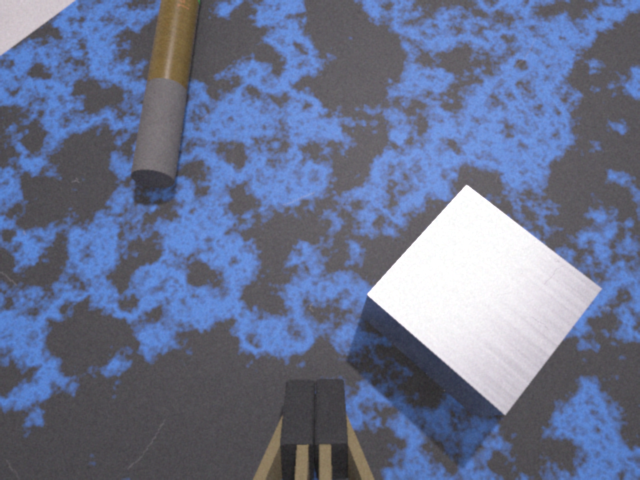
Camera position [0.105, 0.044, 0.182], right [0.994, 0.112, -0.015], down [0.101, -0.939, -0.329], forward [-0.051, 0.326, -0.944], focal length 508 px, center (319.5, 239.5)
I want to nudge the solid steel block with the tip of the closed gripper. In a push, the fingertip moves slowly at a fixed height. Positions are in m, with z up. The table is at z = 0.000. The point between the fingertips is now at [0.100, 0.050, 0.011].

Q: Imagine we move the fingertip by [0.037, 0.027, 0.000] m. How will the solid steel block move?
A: It slides along with almost no turn.

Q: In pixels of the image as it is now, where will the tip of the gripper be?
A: [433, 325]
